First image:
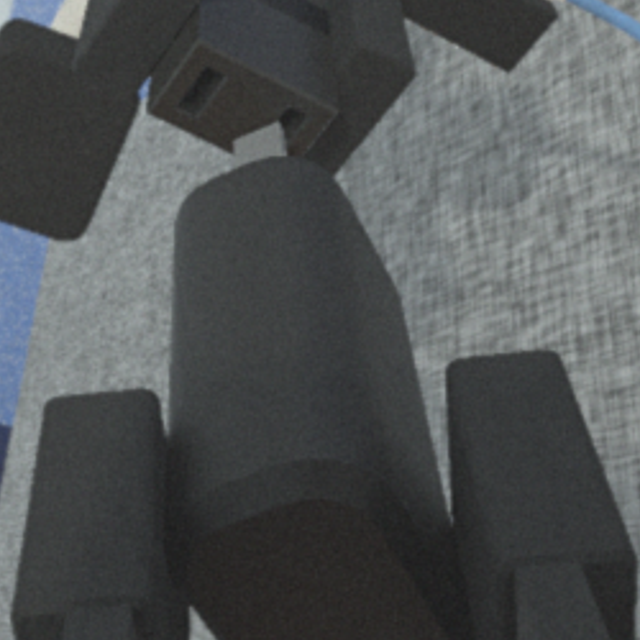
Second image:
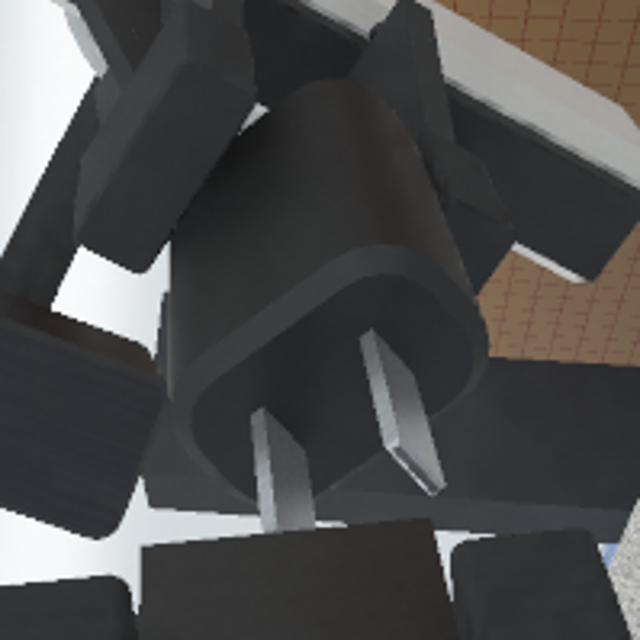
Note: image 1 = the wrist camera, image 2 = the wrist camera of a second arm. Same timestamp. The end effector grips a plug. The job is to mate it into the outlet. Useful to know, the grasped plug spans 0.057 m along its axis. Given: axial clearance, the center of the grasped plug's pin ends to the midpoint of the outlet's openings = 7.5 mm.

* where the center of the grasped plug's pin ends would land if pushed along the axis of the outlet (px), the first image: (278, 132)
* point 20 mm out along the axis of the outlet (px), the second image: (272, 413)
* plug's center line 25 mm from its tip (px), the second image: (320, 334)
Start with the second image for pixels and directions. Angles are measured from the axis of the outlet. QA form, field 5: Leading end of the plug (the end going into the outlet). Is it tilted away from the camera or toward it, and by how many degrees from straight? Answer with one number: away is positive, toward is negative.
-5°
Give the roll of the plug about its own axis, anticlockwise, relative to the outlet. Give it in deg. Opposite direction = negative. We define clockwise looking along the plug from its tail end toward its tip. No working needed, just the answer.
-33
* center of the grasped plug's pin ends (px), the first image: (279, 171)
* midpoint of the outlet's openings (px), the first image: (242, 113)
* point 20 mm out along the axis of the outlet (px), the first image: (241, 224)
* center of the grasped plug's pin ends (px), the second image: (354, 512)
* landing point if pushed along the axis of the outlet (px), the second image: (366, 588)
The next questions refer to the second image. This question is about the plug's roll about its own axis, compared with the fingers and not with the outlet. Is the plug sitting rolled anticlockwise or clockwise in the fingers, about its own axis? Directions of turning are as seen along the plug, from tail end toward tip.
anticlockwise
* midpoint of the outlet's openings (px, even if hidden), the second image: (292, 597)
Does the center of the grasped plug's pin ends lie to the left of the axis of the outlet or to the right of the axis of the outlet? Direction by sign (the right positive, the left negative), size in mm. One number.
5.7
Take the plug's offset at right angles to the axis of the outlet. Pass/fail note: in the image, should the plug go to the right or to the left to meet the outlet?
To the left
